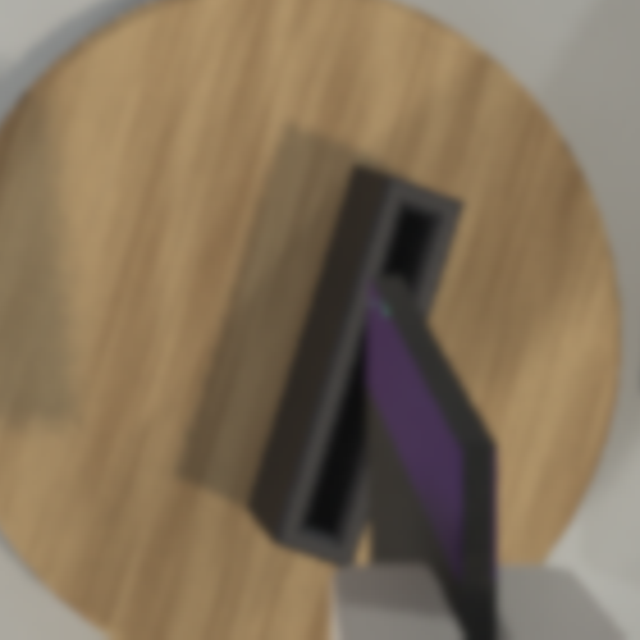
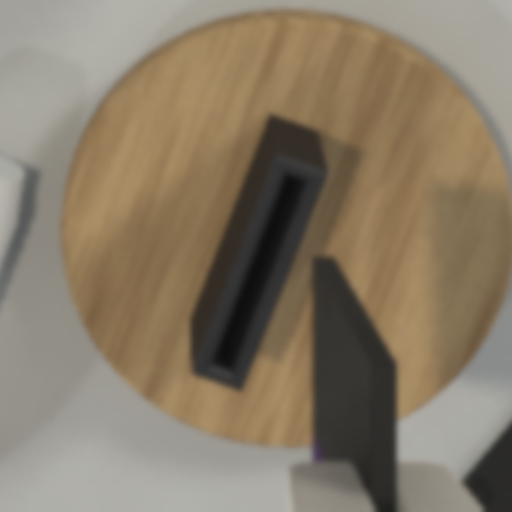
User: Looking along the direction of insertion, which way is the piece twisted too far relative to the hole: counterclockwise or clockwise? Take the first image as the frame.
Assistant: counterclockwise
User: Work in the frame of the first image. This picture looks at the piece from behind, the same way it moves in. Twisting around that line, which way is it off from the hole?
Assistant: Counterclockwise.
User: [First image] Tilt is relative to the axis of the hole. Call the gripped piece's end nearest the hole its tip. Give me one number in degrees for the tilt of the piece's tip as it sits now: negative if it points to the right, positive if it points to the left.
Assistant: -3°
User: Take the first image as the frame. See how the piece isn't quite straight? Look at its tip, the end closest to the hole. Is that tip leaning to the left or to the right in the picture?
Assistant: Right
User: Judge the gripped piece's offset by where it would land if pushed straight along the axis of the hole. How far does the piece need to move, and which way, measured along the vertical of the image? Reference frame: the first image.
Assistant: 1.9 mm toward the top
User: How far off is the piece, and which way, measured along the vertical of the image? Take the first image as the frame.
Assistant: 1.9 mm toward the bottom
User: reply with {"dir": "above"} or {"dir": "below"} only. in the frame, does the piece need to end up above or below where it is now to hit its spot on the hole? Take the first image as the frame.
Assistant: {"dir": "above"}
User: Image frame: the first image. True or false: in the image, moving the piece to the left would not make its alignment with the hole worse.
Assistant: False
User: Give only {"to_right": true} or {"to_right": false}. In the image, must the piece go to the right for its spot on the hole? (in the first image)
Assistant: {"to_right": true}
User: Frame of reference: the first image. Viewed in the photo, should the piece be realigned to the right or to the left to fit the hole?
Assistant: Right
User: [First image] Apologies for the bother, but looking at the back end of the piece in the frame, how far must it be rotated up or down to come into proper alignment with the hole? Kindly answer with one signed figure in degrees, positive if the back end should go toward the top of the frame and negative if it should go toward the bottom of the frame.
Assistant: +9°
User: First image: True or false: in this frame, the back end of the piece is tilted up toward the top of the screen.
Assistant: False
